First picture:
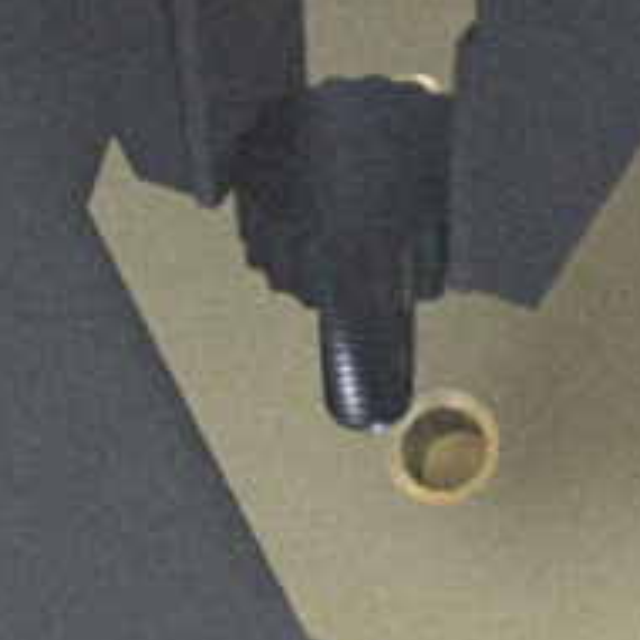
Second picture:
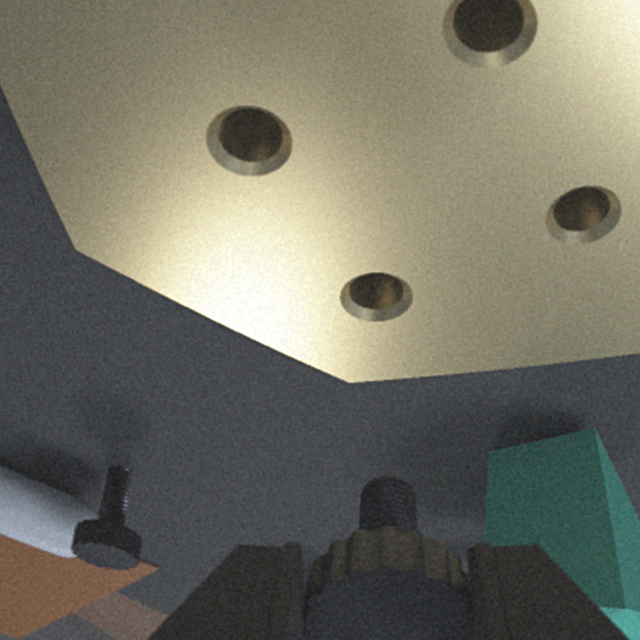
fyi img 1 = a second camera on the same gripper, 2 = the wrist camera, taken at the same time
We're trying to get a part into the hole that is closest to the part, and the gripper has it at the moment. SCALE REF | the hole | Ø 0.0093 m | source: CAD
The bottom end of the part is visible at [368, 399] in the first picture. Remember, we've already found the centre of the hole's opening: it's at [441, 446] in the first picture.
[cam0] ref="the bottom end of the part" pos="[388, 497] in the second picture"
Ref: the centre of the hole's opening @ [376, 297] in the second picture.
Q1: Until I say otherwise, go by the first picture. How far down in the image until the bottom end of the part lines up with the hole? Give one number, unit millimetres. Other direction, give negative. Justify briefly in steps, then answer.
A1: Tip at [368, 399], hole at [441, 446]
Gap along the axis ≈ 35.7 mm
Pushed straight in, it lands at [439, 476]
Its miss has a component of 29.8 px down in the image
Scale that way ≈ 9.3 px/mm
Offset = 29.8 / 9.3 = 3.2 mm
Answer: -3.2
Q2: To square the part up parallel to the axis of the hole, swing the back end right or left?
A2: Left
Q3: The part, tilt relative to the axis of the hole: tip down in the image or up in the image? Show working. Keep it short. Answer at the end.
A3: Tip at [368, 399]
20 mm back along its center line: [364, 229]
If it were straight, that would be at [312, 337]
The difference has a component of 115.7 px up in the image
At about 12.68 px/mm, that's 115.7 / 12.68 = 9.1 mm
Its back end leans asin(9.1 / 20) = 27° that way, so its tip points down in the image
Answer: Down
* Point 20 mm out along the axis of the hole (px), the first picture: [405, 403]
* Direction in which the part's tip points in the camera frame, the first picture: [-0.03, 0.52, 0.85]
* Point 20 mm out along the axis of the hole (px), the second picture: [378, 395]
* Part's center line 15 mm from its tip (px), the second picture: [388, 562]
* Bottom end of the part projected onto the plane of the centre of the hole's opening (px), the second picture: [382, 309]
